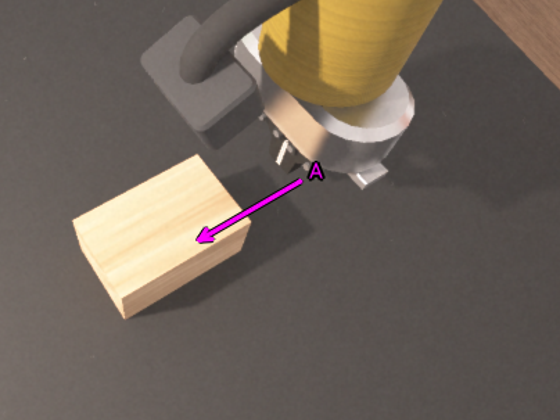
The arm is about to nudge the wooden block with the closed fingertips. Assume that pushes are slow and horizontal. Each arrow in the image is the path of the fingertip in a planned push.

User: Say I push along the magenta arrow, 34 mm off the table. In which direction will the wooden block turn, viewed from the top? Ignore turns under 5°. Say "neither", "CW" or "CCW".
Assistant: CW
